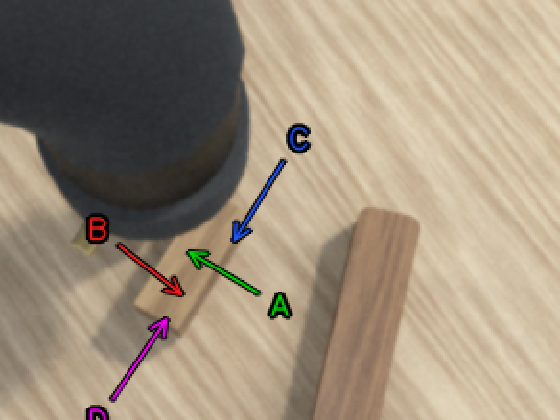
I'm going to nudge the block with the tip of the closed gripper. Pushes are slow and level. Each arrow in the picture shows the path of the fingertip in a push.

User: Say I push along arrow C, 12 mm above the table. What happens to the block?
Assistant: It slides, and turns clockwise by about 10° (seen from above).
